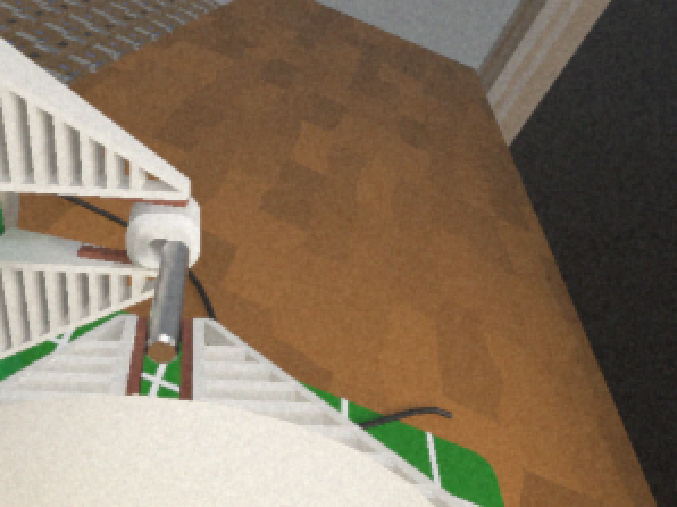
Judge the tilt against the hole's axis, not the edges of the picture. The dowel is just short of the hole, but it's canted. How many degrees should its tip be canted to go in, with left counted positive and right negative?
+2°
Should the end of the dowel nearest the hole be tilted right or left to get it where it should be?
left
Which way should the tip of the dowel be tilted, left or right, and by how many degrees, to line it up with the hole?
Left, 2 degrees
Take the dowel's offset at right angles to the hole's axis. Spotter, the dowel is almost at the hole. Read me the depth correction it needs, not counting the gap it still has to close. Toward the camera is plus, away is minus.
-3.5 mm
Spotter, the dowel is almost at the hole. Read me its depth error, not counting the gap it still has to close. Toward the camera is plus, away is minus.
+3.5 mm
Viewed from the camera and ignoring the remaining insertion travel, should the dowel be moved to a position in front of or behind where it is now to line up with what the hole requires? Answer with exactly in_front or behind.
behind
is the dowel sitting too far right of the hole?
yes
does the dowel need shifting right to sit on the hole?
no
